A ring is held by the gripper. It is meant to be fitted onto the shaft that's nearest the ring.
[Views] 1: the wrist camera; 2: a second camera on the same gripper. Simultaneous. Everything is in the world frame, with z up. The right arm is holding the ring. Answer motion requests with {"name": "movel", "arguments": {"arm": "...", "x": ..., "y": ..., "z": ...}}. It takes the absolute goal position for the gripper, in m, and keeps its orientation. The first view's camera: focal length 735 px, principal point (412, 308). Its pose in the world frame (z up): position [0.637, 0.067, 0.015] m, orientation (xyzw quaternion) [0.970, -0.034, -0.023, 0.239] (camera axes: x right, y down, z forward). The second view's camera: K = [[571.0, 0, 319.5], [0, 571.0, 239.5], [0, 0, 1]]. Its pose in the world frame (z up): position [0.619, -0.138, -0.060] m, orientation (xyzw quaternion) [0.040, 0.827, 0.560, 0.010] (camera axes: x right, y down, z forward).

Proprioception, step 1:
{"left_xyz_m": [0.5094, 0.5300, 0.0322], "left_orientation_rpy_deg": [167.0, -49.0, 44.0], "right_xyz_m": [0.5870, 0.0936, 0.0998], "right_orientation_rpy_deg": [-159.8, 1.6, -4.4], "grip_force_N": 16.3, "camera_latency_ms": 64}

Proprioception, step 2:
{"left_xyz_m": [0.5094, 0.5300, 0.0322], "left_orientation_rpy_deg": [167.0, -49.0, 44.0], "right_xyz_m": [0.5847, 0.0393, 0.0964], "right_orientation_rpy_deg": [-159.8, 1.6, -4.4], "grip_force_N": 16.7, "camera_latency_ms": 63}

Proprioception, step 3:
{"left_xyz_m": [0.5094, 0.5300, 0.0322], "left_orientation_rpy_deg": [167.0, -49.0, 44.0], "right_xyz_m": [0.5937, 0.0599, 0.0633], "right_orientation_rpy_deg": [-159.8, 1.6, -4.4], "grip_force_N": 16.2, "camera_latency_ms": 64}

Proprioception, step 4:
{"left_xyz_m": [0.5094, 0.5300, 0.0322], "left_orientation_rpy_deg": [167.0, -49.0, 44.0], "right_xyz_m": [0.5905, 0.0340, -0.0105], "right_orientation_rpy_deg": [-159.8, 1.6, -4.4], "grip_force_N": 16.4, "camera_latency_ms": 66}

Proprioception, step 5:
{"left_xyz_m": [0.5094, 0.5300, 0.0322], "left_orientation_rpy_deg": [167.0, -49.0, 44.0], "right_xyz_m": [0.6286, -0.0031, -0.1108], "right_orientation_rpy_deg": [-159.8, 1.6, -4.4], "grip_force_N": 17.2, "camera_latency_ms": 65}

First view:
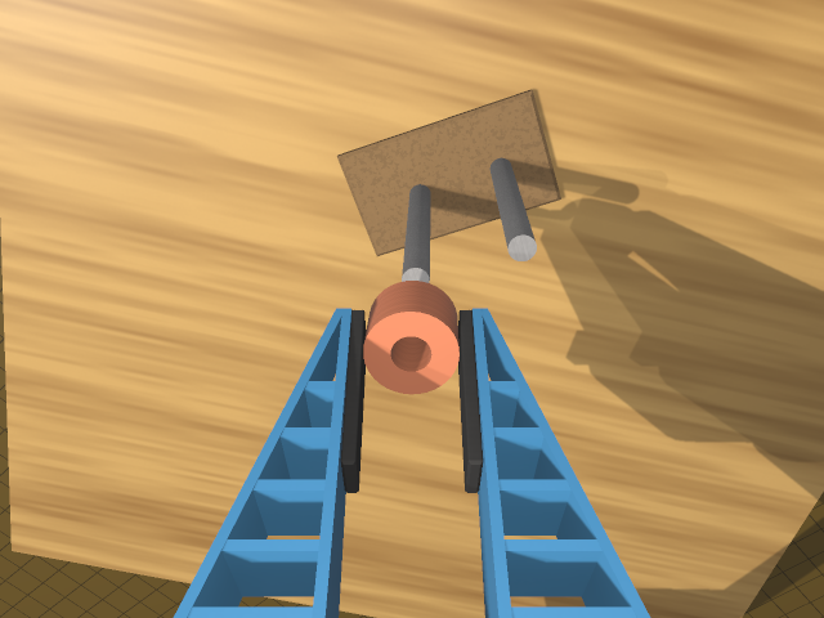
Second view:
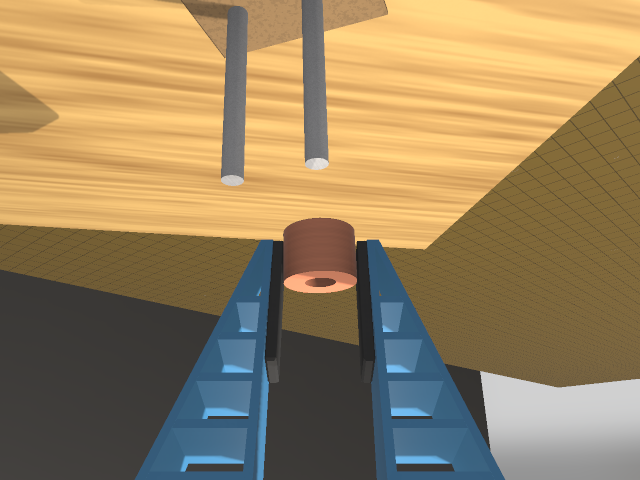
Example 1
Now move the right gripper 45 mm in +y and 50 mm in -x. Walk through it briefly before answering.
Now at [0.6286, -0.0031, -0.1108]
Move by [-0.0500, 0.0450, 0.0000]
x: 0.6286 - 0.0500 = 0.5786
y: -0.0031 + 0.0450 = 0.0419
z: -0.1108 + 0.0000 = -0.1108
Answer: {"name": "movel", "arguments": {"arm": "right", "x": 0.5786, "y": 0.0419, "z": -0.1108}}
